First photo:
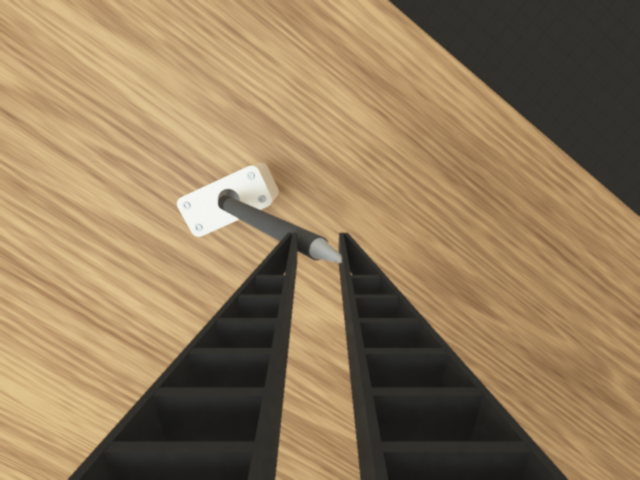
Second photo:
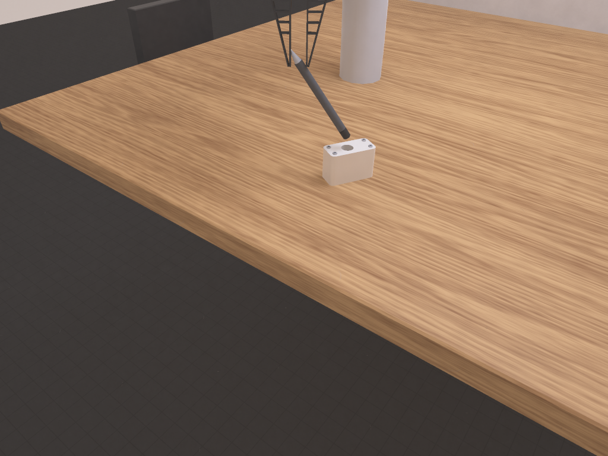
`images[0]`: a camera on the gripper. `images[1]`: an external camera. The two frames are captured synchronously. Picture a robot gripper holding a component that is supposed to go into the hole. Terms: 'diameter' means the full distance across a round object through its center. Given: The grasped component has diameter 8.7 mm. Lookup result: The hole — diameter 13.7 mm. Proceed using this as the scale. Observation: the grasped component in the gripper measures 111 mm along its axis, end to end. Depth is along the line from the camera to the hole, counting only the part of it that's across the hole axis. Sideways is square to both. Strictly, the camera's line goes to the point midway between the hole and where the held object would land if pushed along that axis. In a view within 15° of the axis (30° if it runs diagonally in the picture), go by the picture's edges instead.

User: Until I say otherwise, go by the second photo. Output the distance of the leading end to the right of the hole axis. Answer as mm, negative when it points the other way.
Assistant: -0.7
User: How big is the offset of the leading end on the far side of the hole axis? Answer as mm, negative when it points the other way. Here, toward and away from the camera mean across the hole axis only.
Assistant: -0.5
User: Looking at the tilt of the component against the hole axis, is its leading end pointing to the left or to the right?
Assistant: right
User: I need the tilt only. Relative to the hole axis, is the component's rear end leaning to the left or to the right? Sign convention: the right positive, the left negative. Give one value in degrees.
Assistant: -34
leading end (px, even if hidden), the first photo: [224, 202]
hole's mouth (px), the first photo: [228, 199]
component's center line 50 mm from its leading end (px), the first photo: [262, 220]
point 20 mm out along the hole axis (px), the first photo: [219, 205]
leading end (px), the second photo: [347, 137]
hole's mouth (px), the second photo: [347, 147]
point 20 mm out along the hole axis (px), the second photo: [348, 130]
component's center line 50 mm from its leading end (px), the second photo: [322, 99]
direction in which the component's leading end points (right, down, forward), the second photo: [0.55, 0.68, 0.48]
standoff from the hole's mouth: 12.7 mm
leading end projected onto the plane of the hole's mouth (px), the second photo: [346, 147]
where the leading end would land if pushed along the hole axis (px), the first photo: [229, 199]
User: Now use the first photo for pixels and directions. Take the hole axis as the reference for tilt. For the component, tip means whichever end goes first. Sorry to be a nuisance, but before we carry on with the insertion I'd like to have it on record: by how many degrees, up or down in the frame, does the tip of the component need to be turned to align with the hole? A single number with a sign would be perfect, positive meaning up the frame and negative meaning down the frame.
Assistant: -18°
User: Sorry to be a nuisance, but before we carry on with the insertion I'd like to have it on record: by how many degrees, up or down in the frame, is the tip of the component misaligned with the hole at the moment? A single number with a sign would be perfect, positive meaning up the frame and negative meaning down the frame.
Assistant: +18°
